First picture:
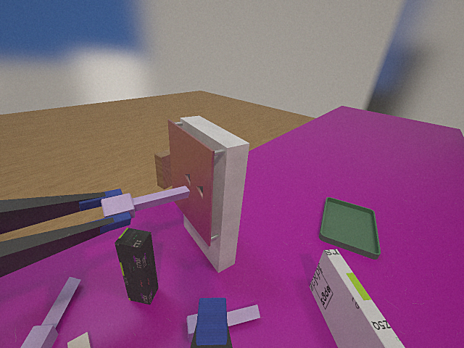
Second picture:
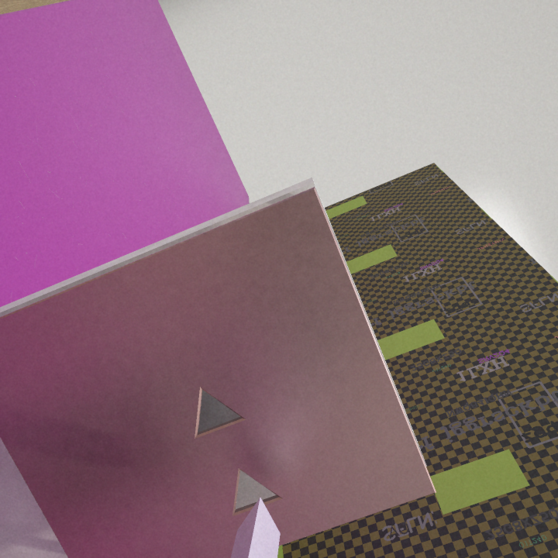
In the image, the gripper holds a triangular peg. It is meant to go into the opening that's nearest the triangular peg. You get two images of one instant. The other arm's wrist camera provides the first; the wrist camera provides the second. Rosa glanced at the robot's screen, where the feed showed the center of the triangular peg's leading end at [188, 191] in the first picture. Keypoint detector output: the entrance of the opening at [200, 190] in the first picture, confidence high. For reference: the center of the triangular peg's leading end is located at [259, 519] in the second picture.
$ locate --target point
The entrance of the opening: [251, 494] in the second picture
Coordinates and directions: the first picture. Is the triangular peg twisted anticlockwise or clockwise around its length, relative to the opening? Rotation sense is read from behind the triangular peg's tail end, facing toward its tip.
clockwise

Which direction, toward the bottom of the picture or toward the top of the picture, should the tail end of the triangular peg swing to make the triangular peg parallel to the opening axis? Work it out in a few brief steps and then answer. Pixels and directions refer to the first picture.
Tip at [188, 191]
50 mm back along its center line: [139, 203]
If it were straight, that would be at [140, 205]
The difference has a component of 2.4 px toward the top of the picture
At about 1.04 px/mm, that's 2.4 / 1.04 = 2.3 mm
Its tail end leans asin(2.3 / 50) = 3° that way, so its tip points toward the bottom of the picture
Final answer: down

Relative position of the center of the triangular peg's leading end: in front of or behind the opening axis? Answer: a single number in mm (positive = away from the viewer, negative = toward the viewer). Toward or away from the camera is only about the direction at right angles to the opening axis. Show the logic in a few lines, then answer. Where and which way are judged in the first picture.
The first picture: tip at [188, 191], opening at [200, 190]
The second picture: tip at [259, 519], opening at [251, 494]
Let g be the gap along the axis, d the offset away from the first picture's camera, and s the offset downward in the first picture
s ≈ -3.1 mm
In the first picture it looks 12.7 mm out along the axis: 0.92 g + 0.4 d = 12.7
In the second picture it looks 3.6 mm across the axis (right is positive): -0.93 d - 0.38 s = 3.6
Solving: g = 14.9 mm, d = -2.6 mm
Final answer: -2.6

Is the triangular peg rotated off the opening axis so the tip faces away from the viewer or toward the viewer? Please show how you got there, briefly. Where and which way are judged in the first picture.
If it were straight, the triangular peg would be seen about 69° from end-on
It's seen about 73° from end-on
Its tail end leans 73 - 69 = 4° away from the viewer, so its tip points toward the viewer
Final answer: toward
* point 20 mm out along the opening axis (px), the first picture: [183, 195]
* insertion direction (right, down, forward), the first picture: [0.81, -0.24, 0.54]
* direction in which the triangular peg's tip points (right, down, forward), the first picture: [0.86, -0.20, 0.48]
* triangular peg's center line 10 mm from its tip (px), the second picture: [255, 538]
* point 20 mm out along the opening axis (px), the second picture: [245, 533]
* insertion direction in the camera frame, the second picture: [0.03, -0.23, 0.97]
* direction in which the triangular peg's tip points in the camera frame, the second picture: [0.07, -0.15, 0.99]
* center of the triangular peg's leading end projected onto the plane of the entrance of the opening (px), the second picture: [262, 490]
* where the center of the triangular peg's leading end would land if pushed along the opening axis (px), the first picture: [200, 187]

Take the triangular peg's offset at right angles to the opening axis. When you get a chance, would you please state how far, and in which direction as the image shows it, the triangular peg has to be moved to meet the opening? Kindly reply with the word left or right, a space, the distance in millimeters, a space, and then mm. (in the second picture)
left 3.6 mm
